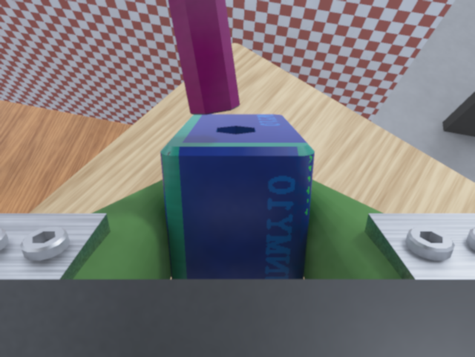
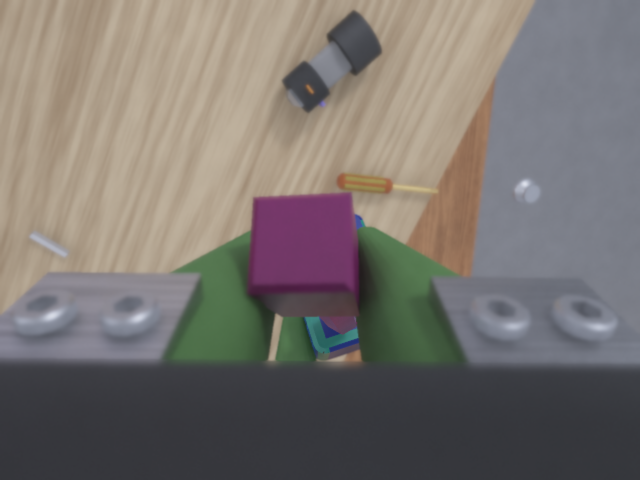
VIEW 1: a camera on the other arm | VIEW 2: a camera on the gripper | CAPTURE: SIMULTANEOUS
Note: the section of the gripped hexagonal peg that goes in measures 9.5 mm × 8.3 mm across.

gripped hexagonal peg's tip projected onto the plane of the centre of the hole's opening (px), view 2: (341, 321)
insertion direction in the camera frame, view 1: [0.00, 0.94, 0.34]
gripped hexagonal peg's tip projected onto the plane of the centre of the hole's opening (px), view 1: (216, 138)
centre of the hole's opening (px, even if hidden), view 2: (343, 290)

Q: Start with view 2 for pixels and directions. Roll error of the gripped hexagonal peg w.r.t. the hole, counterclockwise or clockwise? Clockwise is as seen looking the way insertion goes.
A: clockwise

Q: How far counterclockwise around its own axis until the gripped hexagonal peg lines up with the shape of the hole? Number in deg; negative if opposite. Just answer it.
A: 18.6
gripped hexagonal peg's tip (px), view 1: (215, 110)
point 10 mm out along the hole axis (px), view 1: (235, 82)

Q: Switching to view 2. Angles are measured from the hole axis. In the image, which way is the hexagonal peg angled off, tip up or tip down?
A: Tip up

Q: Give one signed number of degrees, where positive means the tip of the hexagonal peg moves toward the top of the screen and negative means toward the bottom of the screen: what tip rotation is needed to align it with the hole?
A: -2.2
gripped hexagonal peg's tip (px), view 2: (342, 318)
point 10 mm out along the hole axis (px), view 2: (345, 281)
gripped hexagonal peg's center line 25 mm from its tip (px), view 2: (334, 303)
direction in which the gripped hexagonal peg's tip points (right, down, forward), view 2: [0.13, 0.32, 0.94]

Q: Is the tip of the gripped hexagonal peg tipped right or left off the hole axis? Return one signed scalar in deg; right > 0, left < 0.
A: 8.1

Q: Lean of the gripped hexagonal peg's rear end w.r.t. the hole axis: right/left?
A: left

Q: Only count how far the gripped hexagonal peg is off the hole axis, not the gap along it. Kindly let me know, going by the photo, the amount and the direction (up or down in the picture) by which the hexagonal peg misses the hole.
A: Down, 9.5 mm
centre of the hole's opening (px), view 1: (235, 129)

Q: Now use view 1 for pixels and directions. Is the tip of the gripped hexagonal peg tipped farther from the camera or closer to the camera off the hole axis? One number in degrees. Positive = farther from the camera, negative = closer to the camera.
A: -0.7

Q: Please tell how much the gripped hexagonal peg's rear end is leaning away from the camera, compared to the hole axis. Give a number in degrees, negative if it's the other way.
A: 0.7
